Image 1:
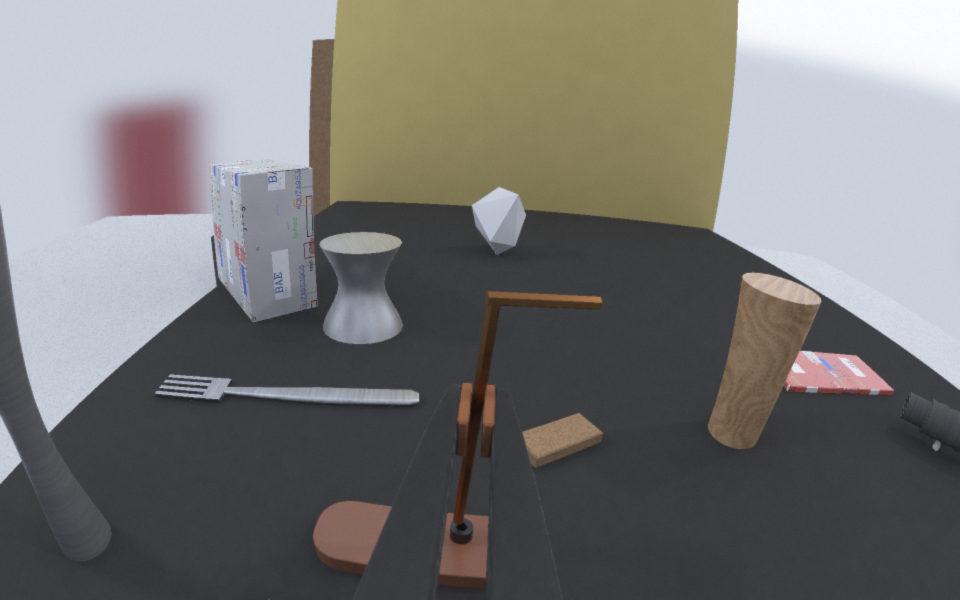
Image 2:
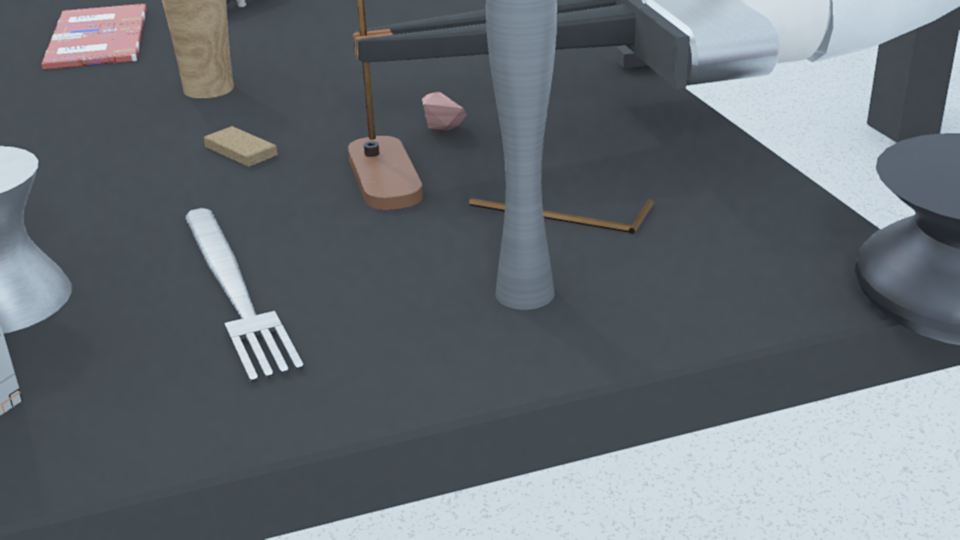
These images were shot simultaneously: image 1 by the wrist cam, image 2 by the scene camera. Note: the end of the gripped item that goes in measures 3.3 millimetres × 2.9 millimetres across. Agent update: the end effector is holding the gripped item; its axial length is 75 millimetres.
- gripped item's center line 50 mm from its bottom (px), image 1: (479, 388)
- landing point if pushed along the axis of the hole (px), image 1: (457, 527)

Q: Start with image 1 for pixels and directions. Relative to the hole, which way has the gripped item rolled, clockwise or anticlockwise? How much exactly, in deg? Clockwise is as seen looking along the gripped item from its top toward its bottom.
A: Can't tell exactly from this view: somewhere between 1° clockwise and 29° anticlockwise. I'd look again from closer, or from another side.
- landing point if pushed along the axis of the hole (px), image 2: (372, 145)
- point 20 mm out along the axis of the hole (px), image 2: (367, 104)
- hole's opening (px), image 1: (461, 526)
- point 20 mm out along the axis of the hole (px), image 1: (465, 482)
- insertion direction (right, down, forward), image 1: [-0.07, 0.92, 0.38]

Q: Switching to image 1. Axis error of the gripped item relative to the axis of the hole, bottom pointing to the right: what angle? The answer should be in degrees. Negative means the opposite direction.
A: -4
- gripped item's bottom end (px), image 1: (457, 521)
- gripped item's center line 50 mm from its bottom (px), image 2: (363, 32)

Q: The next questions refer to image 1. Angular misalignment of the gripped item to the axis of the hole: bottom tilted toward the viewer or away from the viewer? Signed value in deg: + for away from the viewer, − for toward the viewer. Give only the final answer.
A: 1
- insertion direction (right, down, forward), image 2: [0.03, 0.86, 0.51]

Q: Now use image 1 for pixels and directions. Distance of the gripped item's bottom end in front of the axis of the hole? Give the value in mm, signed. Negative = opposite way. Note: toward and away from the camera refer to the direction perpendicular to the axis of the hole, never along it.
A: 1
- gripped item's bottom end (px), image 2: (372, 139)
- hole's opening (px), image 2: (371, 144)
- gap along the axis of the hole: 3 mm
